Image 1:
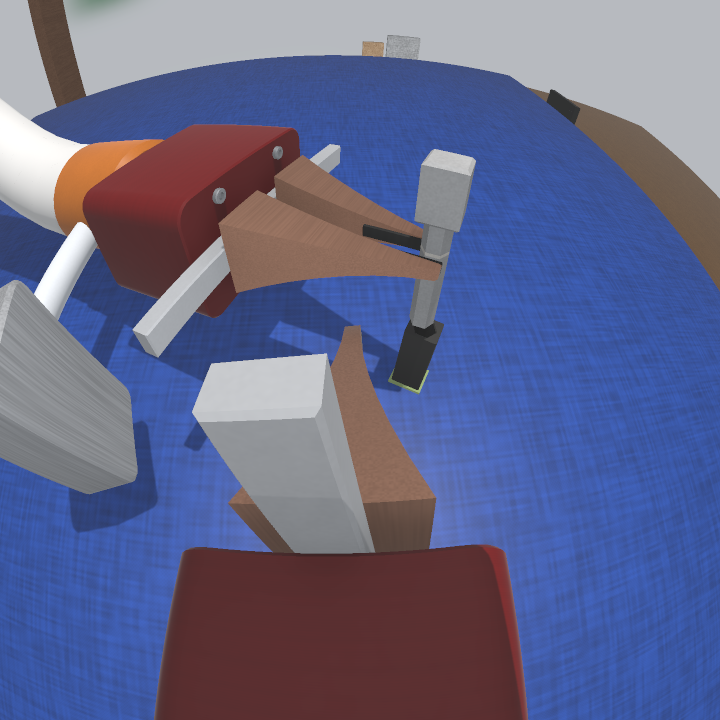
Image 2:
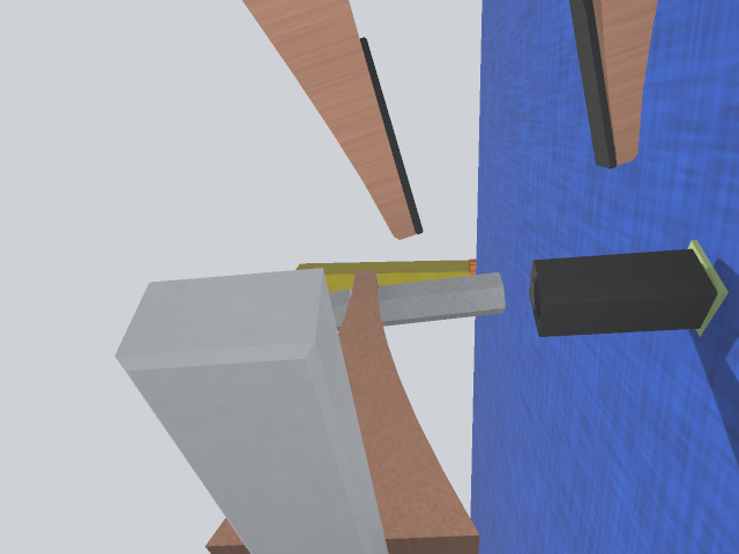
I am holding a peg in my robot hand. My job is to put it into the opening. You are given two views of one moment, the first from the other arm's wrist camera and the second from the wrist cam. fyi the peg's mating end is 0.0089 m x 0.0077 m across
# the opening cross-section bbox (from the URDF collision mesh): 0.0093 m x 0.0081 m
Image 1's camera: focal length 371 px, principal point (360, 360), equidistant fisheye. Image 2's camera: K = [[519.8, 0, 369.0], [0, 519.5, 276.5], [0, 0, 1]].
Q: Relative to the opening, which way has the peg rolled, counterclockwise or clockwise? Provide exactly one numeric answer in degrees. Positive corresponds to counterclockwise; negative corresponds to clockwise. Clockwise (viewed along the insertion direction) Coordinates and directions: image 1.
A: 4
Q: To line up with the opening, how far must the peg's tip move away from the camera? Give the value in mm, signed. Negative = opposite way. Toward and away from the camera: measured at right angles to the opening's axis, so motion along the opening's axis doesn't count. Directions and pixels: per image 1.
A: 4
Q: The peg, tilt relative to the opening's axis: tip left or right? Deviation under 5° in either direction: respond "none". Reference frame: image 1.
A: none
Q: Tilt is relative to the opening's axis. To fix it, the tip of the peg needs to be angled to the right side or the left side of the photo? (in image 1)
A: It needs to be angled to the left side.
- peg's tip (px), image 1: (421, 319)
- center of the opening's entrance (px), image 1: (424, 327)
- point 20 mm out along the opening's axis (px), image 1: (436, 289)
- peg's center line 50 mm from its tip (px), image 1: (445, 192)
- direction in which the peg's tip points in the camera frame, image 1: [-0.02, 0.61, 0.79]
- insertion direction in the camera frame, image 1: [-0.08, 0.59, 0.80]
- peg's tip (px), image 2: (500, 292)
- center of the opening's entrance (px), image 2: (536, 298)
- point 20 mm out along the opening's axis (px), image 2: (443, 304)
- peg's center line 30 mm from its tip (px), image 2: (359, 308)
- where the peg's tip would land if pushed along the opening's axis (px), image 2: (539, 290)
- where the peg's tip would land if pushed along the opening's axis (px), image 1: (416, 333)
